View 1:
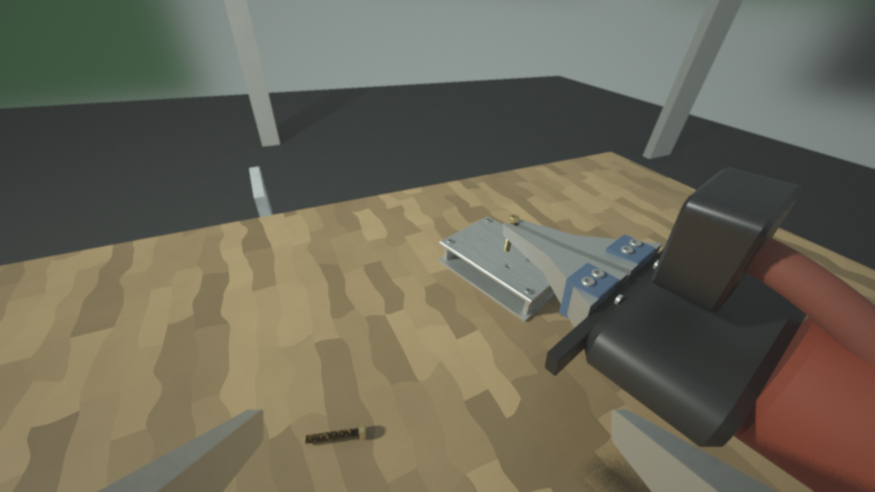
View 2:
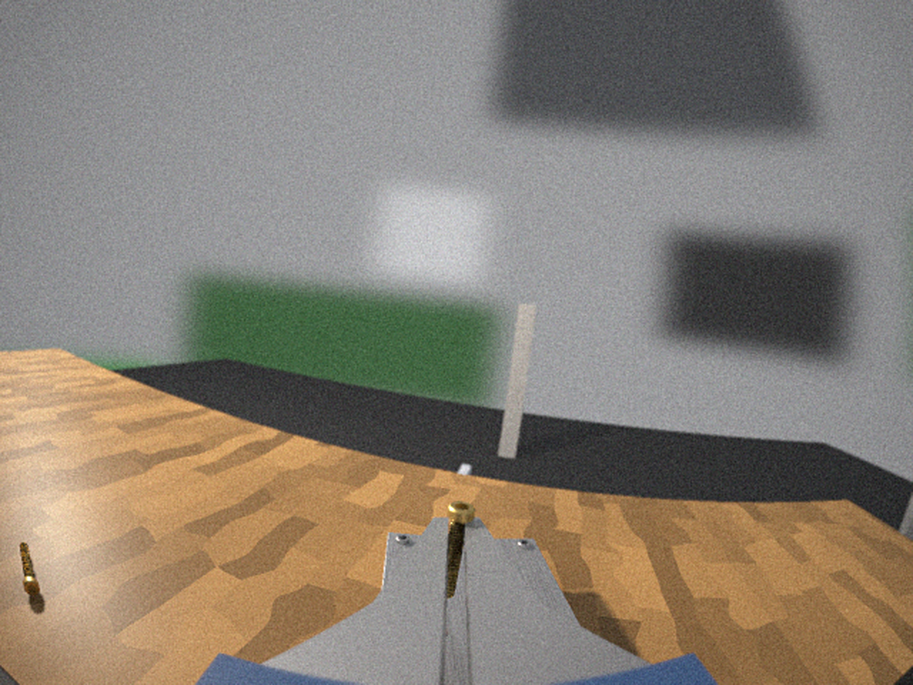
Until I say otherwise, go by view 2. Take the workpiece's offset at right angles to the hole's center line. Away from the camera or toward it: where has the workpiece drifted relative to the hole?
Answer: Away from it

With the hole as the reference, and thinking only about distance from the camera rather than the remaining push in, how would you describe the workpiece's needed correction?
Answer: Closer to the camera
